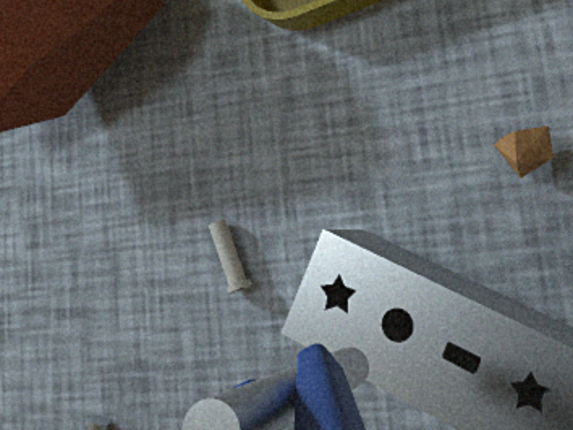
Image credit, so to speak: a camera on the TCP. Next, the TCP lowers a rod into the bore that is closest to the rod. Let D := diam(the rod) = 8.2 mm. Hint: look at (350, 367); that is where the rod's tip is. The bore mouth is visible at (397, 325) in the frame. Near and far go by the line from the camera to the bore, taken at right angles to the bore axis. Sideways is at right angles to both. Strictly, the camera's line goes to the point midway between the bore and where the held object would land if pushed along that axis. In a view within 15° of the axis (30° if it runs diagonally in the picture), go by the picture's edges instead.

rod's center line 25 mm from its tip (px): (317, 382)
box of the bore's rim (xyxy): [381, 307, 413, 342]
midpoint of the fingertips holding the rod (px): (286, 378)
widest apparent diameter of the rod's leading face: 41 px
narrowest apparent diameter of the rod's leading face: 37 px
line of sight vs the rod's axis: 16°
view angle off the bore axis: 16°
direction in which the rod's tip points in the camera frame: [0.30, 0.23, 0.93]
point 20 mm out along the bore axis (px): (377, 333)
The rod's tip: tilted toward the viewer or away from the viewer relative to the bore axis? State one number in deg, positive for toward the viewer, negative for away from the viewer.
-4
